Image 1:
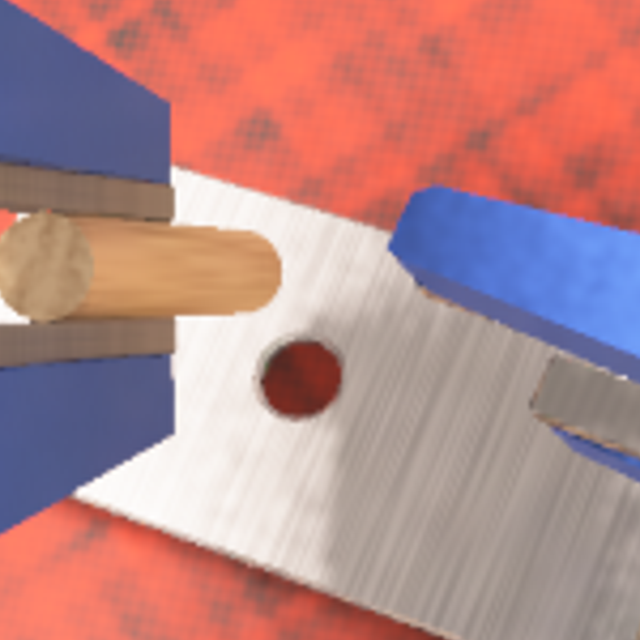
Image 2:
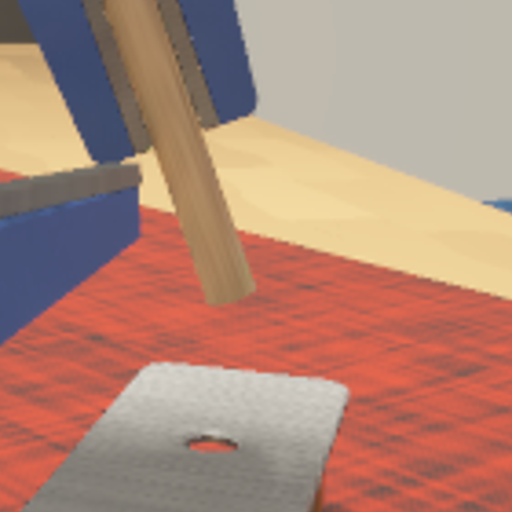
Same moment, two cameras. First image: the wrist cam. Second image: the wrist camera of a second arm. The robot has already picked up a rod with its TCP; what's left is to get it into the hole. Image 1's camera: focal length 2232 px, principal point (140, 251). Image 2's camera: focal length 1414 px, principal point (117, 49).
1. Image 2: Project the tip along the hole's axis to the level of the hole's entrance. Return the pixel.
(226, 441)
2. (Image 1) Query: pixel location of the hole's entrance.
(299, 375)
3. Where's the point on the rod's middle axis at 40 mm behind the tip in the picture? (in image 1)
(49, 266)
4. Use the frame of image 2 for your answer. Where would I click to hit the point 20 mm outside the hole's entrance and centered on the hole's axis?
(217, 287)
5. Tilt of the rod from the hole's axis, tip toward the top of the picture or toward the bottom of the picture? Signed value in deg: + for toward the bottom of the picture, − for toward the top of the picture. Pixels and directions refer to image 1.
-21
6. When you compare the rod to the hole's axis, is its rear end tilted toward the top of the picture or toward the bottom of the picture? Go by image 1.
Down
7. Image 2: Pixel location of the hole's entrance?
(212, 440)
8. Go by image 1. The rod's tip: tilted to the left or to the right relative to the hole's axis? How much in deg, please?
Right, 3°
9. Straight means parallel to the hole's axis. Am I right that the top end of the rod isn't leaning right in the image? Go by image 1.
Yes
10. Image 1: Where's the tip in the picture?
(241, 271)
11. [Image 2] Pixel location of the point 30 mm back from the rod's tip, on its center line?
(154, 73)
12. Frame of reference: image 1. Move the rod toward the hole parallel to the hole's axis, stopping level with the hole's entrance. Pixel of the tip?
(301, 354)
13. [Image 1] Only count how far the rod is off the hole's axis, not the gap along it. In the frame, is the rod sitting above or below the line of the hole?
Above
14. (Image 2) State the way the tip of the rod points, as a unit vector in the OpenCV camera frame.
[0.33, 0.94, 0.09]
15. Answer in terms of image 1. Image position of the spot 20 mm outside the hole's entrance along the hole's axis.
(235, 290)
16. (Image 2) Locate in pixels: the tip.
(231, 295)
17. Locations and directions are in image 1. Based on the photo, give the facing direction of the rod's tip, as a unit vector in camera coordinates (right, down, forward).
[0.33, 0.02, 0.94]
